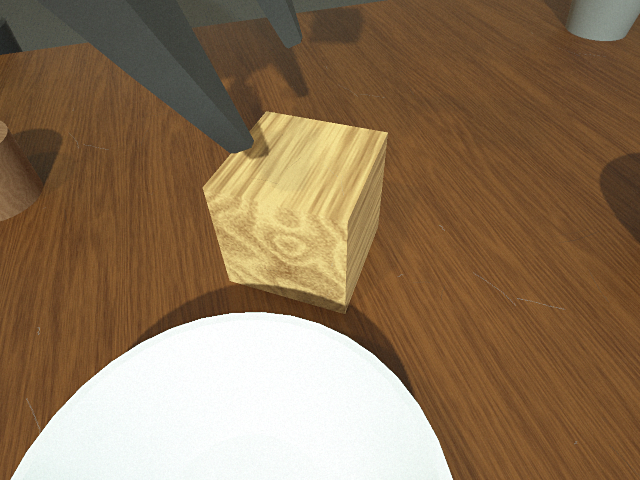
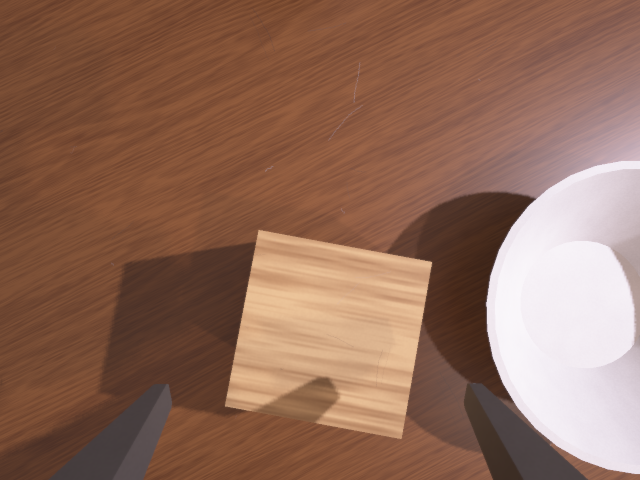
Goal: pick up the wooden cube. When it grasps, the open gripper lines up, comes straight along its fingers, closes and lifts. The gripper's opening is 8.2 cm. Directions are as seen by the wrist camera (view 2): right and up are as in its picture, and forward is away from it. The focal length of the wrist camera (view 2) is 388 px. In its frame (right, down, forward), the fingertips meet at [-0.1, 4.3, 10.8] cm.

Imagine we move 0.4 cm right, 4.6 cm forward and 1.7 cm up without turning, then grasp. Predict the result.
It's held firmly, and lifts cleanly.

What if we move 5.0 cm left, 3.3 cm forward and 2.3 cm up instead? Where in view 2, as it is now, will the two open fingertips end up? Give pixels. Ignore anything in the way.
[69, 292] and [295, 292]

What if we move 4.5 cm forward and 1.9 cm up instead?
[214, 301] and [422, 300]

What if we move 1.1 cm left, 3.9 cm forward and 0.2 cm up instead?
[181, 346] and [397, 346]

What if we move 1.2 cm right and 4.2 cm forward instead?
[243, 350] and [456, 350]

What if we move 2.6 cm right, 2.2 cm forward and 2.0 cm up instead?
[274, 308] and [519, 307]

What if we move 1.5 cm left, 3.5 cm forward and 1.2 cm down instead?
[165, 389] and [388, 388]
